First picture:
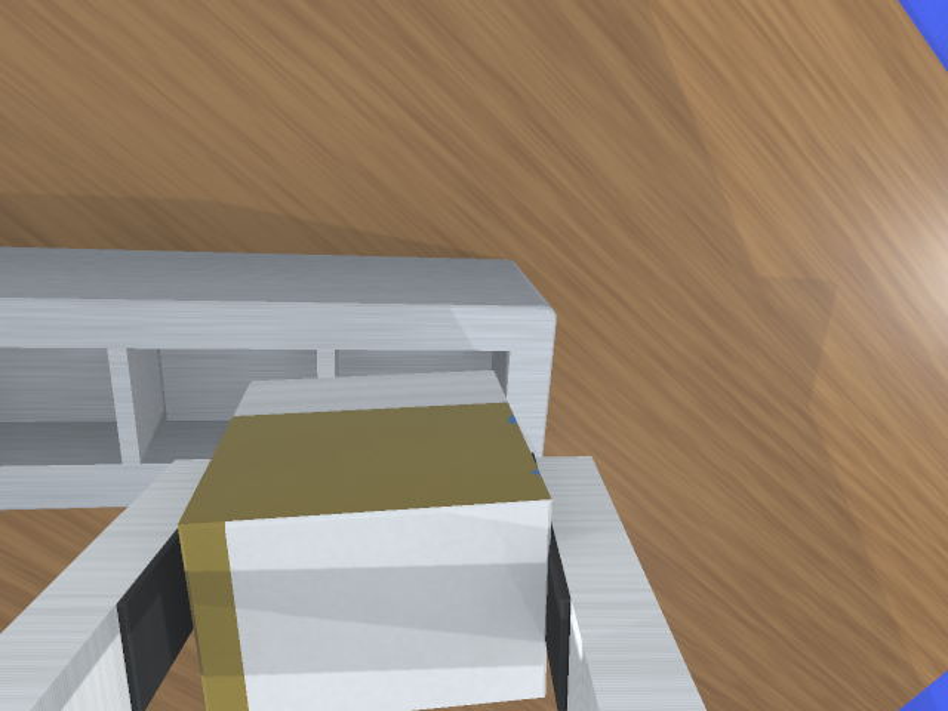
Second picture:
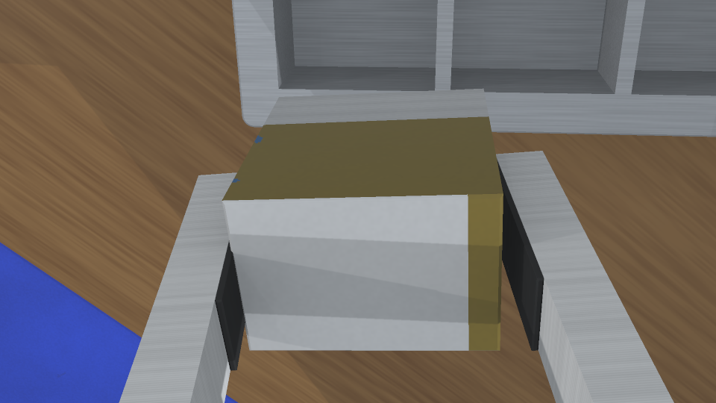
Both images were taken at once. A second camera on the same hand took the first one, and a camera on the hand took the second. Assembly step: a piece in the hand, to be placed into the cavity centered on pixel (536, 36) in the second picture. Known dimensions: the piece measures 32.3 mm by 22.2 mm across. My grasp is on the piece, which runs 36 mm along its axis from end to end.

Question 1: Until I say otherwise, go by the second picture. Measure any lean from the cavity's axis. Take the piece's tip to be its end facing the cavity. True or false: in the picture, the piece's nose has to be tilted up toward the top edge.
False
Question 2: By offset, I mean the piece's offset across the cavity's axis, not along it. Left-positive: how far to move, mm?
-28 mm
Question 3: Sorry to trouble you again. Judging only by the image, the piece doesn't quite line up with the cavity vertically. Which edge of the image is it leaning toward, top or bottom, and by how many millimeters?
Bottom, 12 mm
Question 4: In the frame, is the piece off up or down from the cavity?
down
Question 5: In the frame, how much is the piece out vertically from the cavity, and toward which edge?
12 mm, toward the bottom edge
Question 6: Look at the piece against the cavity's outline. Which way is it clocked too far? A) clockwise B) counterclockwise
B
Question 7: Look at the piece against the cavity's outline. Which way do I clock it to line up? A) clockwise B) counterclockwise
A
